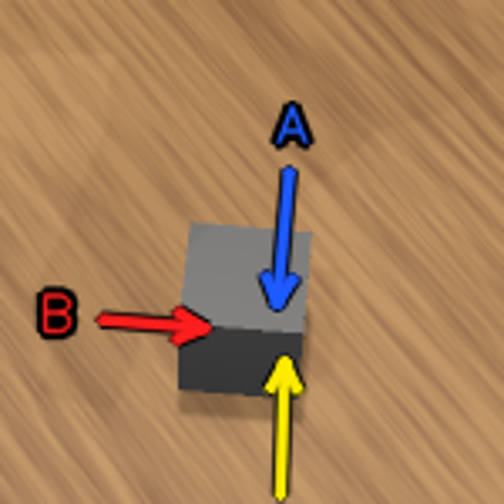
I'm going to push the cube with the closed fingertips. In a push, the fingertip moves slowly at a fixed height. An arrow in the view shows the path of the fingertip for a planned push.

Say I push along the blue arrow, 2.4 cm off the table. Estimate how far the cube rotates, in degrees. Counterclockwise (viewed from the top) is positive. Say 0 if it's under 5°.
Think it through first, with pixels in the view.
The push goes from [289, 171] to [277, 304].
In the view, it goes mostly down.
The center of mass is at [244, 311]. Projected to the push's height, it's at [245, 297].
The push's line passes right of the center of mass.
Pushing down, right of the center of mass, turns it clockwise.
Answer: -27
